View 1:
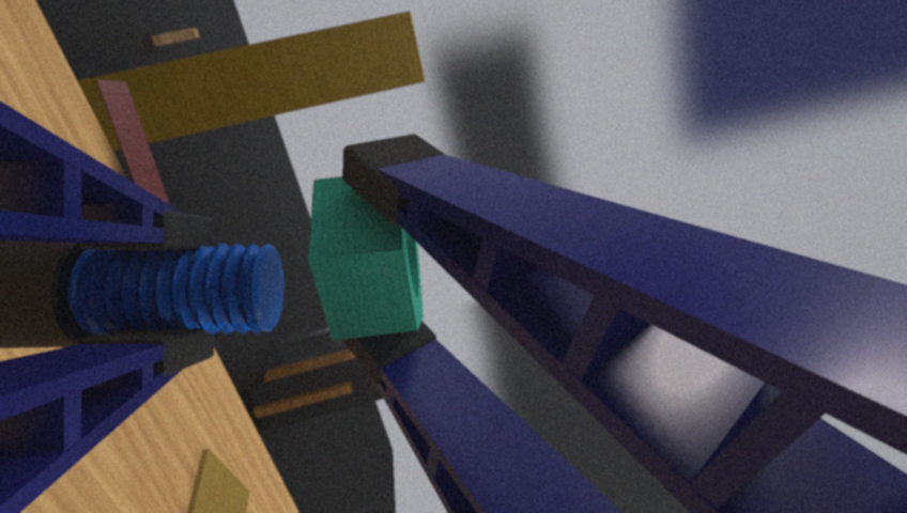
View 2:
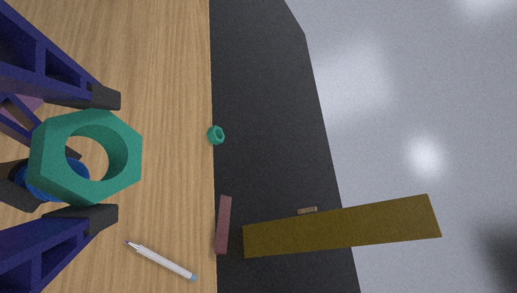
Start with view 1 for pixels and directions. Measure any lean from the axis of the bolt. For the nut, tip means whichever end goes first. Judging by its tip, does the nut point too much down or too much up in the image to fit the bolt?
down
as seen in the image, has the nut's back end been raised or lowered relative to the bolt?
it's been raised.
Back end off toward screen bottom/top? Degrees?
Toward screen top, 6.5°
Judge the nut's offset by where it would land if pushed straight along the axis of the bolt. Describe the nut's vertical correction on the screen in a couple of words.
Move it down
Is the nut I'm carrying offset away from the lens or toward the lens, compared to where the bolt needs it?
It's offset toward the lens.
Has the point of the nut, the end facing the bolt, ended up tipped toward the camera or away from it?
Away from it
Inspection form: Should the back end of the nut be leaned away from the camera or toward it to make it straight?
The back end should be leaned 5.1° away from the camera.
